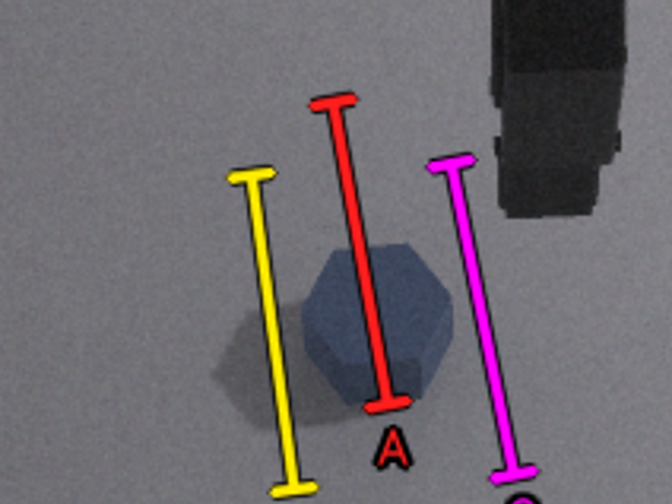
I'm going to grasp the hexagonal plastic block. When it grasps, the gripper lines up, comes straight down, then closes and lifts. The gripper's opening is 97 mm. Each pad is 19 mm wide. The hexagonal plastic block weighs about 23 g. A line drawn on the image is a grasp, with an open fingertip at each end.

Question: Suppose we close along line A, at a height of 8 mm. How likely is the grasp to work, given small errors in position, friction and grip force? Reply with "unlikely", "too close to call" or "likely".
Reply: likely
